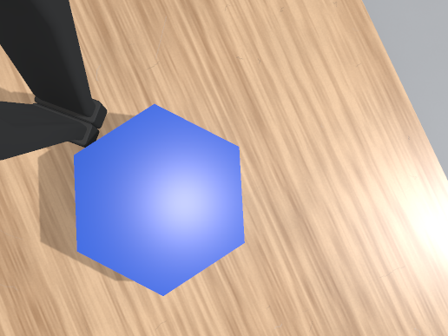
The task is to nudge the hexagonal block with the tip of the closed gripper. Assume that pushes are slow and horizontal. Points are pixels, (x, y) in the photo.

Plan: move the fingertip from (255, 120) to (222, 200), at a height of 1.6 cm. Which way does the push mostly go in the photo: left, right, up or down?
down

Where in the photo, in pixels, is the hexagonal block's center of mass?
(161, 199)

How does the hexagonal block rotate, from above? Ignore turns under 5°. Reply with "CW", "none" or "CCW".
CW
